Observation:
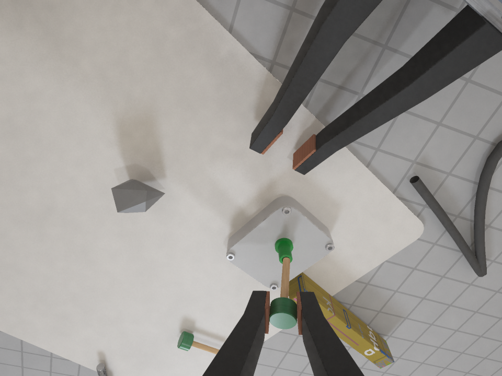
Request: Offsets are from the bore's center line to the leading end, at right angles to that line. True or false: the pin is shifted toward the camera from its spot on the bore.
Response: True
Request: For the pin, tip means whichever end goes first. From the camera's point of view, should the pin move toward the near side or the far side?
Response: Toward the far side.
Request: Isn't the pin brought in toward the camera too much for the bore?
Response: Yes
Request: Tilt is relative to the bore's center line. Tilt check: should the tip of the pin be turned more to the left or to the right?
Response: left
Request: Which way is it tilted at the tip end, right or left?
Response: right
